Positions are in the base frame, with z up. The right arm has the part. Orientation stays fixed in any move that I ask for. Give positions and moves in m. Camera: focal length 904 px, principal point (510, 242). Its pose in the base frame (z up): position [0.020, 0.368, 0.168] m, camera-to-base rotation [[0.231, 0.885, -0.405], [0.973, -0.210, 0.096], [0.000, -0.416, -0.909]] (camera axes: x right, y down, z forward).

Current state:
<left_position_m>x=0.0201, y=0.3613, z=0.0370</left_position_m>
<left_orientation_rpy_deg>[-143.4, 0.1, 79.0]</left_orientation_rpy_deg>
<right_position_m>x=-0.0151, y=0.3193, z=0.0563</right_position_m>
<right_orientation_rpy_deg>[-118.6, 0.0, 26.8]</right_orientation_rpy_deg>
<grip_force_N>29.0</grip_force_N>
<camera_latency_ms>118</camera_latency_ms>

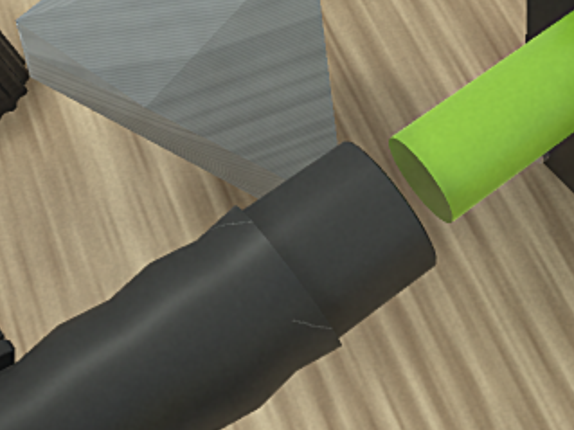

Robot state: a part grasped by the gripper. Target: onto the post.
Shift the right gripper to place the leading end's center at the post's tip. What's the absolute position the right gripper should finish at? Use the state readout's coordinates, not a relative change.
x=-0.0178, y=0.3239, z=0.0559
